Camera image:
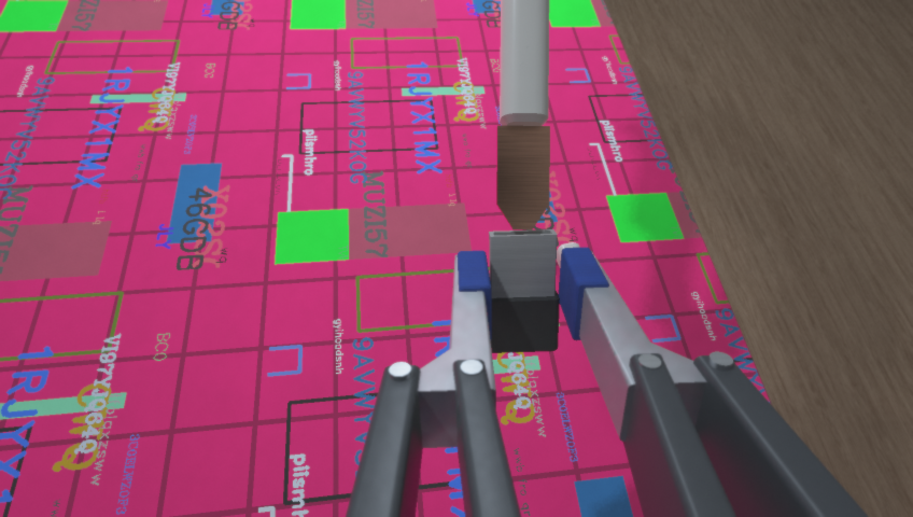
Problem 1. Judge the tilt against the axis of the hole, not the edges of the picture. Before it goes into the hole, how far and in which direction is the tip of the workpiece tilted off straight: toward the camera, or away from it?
20° toward the camera

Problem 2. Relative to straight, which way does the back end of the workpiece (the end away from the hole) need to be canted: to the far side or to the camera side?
Camera side

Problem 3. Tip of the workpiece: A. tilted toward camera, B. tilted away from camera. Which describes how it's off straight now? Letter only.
A
